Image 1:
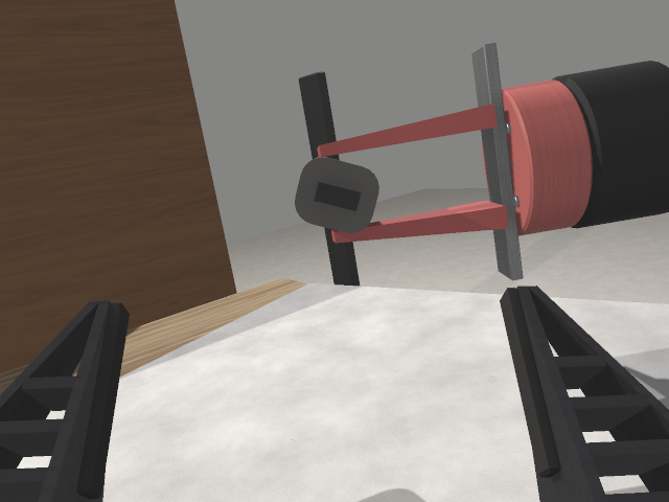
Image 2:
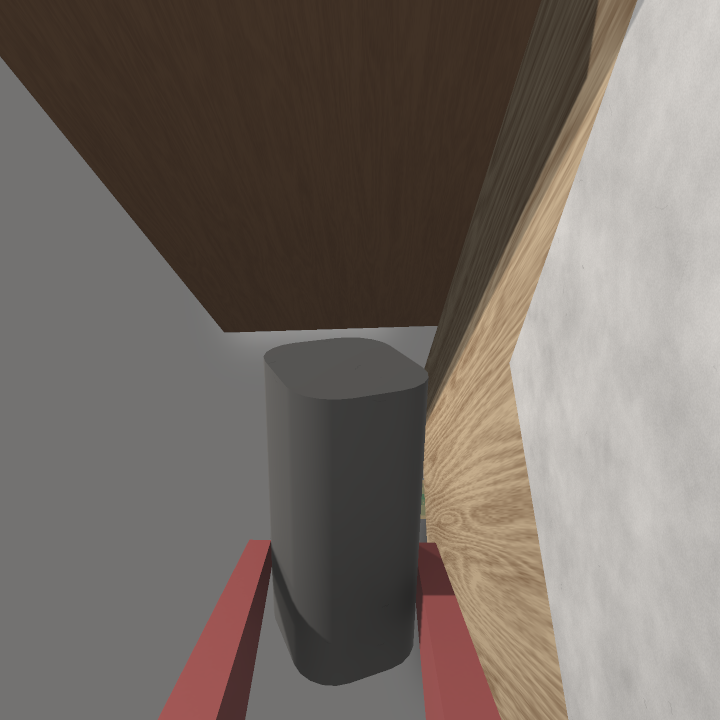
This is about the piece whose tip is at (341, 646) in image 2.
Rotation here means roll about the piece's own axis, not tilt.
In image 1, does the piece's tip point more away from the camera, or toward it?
toward

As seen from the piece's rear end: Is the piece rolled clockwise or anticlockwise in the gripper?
anticlockwise

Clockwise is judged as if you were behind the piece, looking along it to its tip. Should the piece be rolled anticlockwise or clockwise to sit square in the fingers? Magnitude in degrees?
clockwise, 24°

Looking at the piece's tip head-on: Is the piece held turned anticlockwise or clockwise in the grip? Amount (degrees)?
clockwise, 24°

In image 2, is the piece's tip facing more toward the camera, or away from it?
away
